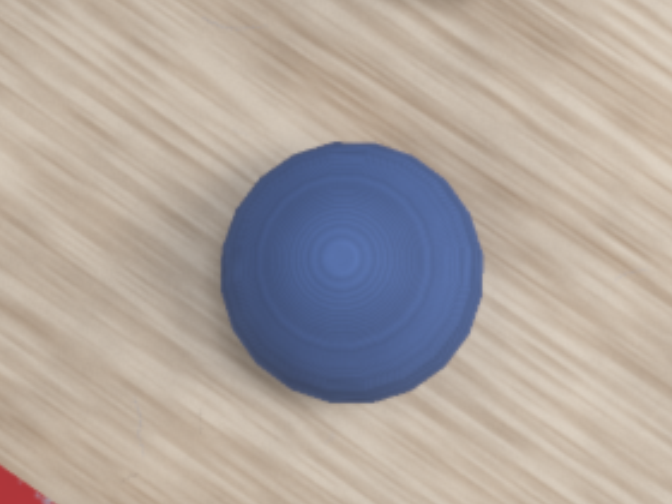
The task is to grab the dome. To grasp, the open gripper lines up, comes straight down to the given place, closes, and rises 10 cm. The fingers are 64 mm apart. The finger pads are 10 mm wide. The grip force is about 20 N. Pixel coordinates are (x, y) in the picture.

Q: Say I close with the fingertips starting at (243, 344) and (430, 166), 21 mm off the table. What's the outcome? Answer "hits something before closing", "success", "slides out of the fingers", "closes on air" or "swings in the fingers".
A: slides out of the fingers
